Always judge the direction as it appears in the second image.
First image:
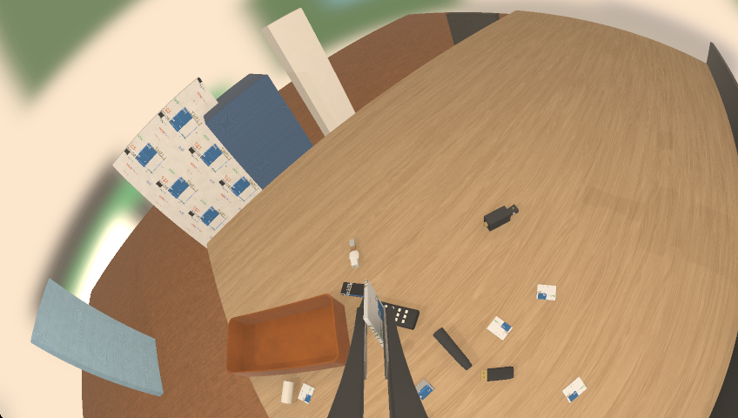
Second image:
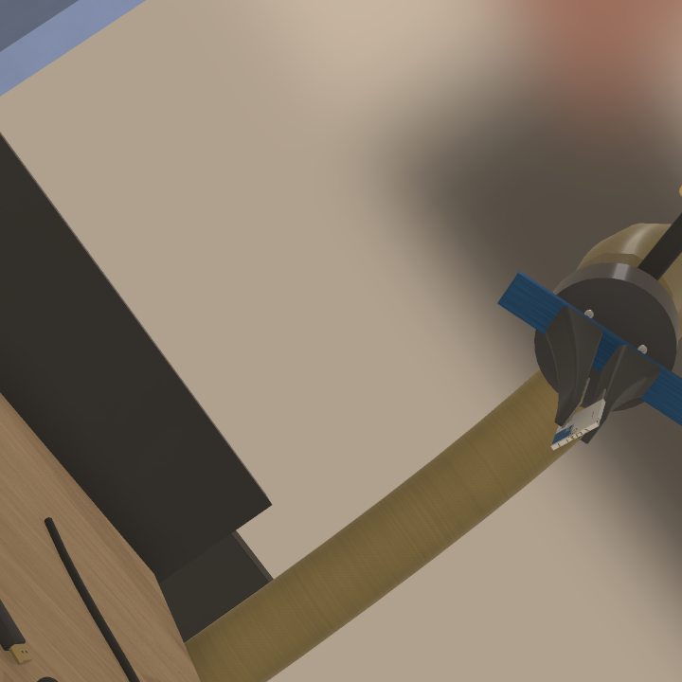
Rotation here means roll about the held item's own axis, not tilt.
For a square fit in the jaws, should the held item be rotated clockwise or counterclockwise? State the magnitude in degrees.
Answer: Counterclockwise, 24°
